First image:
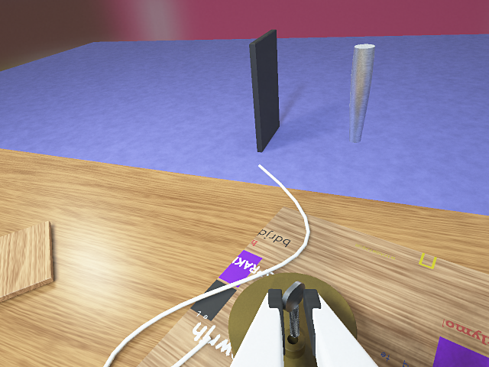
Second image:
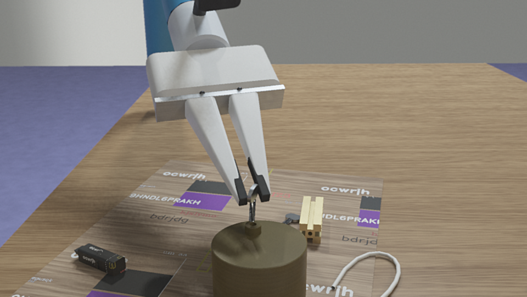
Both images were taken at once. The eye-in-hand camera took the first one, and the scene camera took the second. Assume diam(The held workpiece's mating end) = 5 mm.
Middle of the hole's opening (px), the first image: [292, 339]
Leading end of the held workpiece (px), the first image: [294, 334]
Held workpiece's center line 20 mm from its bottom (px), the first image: [293, 304]
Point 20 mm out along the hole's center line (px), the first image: [292, 316]
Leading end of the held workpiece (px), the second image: [251, 220]
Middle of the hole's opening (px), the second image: [253, 224]
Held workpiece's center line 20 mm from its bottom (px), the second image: [252, 199]
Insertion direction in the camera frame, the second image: [0.01, 0.94, 0.34]
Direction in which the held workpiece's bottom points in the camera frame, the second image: [-0.06, 0.87, 0.49]
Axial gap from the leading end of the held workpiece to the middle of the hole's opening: 4.0 mm
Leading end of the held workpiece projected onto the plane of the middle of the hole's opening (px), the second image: [251, 224]
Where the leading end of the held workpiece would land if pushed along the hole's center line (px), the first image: [294, 338]
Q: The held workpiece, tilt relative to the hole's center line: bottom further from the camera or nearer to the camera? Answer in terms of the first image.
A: Nearer
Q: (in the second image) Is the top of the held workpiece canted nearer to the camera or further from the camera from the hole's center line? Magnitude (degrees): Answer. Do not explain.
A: Nearer, 10°
